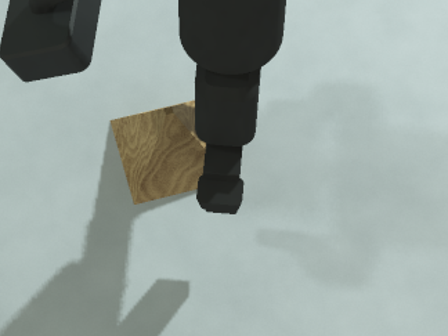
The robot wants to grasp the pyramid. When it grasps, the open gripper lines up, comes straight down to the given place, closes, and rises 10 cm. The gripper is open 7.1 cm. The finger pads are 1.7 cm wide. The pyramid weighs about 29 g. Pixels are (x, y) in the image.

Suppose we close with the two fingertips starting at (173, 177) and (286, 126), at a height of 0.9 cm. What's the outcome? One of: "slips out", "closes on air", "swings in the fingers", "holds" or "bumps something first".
bumps something first
